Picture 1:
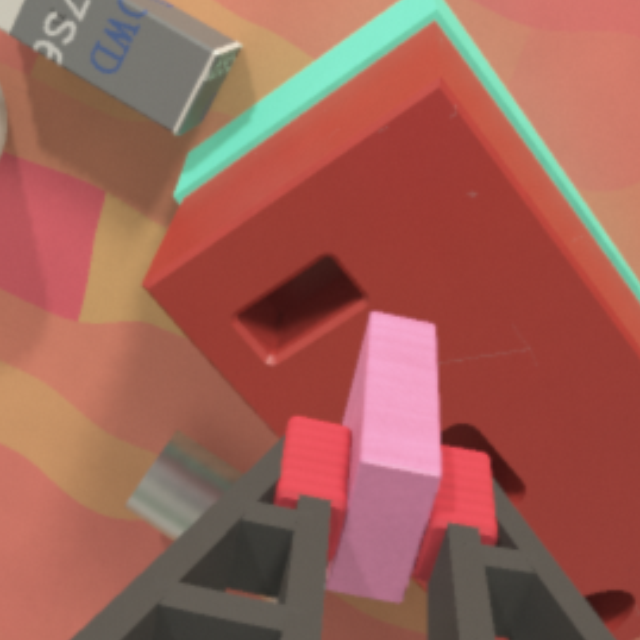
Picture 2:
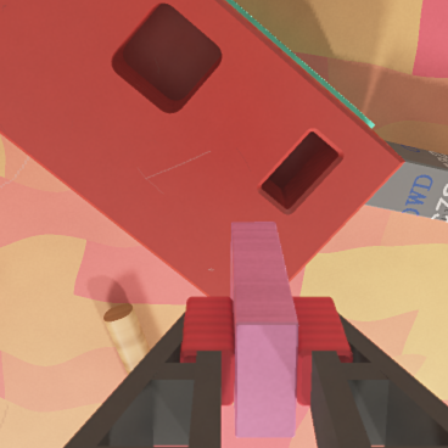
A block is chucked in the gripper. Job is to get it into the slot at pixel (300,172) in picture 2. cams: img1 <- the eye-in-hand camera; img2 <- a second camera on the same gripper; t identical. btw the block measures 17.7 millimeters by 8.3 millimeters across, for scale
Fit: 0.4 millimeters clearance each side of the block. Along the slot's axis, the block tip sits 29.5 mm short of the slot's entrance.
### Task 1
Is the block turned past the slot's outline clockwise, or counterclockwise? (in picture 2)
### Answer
counterclockwise
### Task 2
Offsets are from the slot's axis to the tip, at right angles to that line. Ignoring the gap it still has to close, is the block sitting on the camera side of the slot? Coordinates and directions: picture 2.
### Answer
No
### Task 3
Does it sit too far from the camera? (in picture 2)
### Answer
Yes.
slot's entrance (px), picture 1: (299, 310)
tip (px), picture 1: (387, 376)
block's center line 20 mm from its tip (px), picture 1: (384, 464)
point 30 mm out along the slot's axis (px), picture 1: (279, 415)
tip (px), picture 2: (252, 265)
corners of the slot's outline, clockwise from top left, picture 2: (312, 130), (341, 155), (288, 212), (259, 188)
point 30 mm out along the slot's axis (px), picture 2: (320, 222)
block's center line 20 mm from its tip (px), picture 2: (259, 326)
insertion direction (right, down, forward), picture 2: [0.00, -0.20, 0.98]
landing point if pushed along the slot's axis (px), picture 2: (246, 207)
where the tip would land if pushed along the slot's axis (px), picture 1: (391, 277)
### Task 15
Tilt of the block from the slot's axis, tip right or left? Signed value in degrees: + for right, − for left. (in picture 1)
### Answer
0.2
